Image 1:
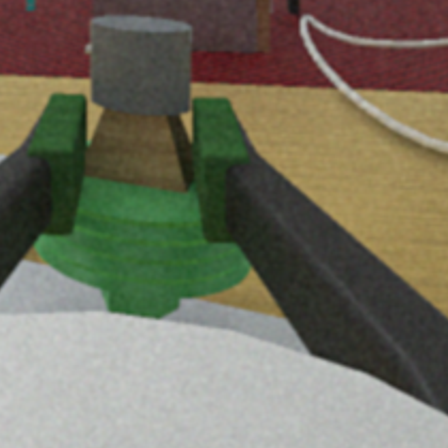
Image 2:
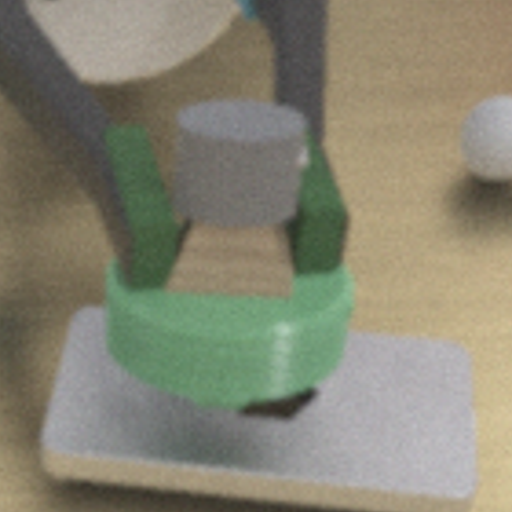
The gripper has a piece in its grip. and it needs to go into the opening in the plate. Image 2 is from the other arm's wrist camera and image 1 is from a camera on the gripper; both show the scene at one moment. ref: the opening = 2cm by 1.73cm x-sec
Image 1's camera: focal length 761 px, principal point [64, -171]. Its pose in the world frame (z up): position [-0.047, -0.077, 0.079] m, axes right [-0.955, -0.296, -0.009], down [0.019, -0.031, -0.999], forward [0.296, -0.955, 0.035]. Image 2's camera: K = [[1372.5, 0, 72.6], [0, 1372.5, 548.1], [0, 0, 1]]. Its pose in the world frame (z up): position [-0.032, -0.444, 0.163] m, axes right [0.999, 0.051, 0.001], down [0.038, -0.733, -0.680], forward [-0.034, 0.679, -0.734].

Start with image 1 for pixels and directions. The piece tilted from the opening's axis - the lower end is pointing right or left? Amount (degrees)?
left, 1°
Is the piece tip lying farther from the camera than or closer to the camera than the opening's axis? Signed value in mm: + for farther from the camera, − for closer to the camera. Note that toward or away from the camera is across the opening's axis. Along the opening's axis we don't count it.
5
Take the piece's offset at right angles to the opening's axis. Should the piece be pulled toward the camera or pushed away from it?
pulled
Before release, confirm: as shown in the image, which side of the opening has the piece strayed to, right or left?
Right
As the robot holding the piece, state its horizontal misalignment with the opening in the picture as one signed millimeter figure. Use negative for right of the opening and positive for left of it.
-12 mm
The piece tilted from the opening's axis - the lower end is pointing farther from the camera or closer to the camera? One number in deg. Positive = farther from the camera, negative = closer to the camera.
0
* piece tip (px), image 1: [138, 300]
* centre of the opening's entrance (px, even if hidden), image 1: [82, 346]
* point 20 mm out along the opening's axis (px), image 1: [81, 245]
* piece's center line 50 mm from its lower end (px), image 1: [140, 57]
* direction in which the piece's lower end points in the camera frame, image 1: [-0.01, 1.00, -0.03]
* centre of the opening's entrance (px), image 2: [267, 388]
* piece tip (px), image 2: [220, 384]
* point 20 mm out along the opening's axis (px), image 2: [277, 308]
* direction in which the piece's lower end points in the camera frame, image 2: [0.02, 0.68, 0.73]
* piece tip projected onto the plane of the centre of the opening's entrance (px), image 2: [218, 410]
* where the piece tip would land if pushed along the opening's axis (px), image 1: [139, 333]
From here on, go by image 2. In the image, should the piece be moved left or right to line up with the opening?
Right
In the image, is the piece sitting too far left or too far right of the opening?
Left
